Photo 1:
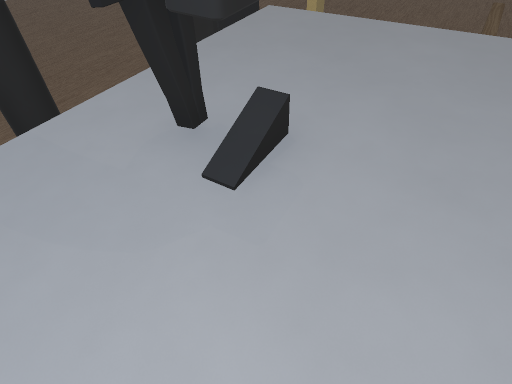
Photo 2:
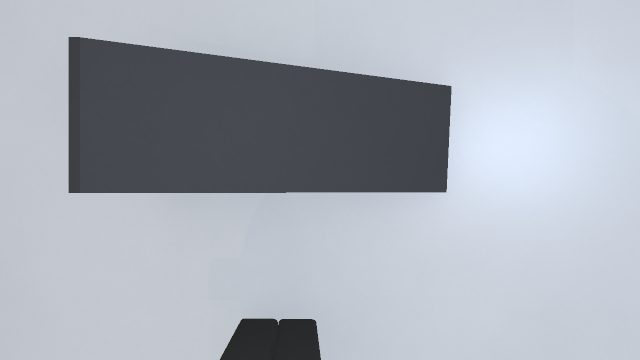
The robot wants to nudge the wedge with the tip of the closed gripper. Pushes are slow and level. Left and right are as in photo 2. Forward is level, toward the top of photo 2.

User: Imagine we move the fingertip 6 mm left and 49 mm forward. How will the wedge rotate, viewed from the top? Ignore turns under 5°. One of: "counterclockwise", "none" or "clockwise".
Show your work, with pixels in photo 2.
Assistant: The push goes from (278, 352) to (252, 150).
In photo 2, it goes mostly up.
The center of mass is at (250, 130).
The push's line passes through the center of mass.
Pushing up, through the center of mass, slides it with almost no turn.
Answer: none
